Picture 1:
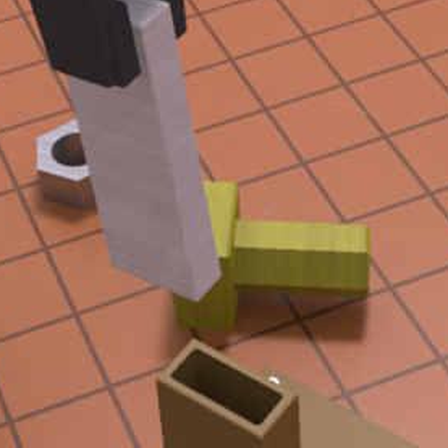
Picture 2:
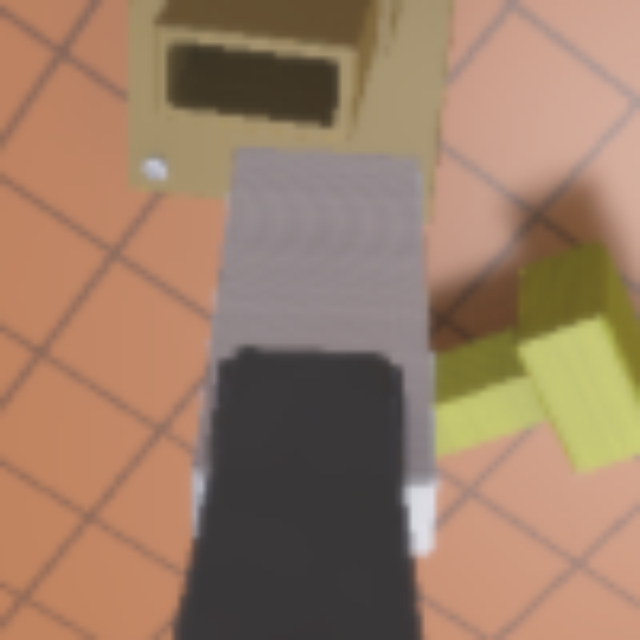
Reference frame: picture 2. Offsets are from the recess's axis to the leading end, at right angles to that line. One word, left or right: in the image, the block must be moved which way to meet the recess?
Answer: left
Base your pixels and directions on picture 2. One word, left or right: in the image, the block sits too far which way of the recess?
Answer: right
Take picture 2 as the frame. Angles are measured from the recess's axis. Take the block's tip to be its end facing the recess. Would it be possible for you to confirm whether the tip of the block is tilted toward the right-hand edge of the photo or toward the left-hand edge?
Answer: It is tilted toward the left-hand edge.
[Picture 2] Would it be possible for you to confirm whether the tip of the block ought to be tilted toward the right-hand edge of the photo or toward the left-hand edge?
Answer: It ought to be tilted toward the right-hand edge.
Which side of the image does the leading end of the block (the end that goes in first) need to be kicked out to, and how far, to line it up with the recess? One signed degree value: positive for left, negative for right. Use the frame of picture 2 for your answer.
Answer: -6.0°
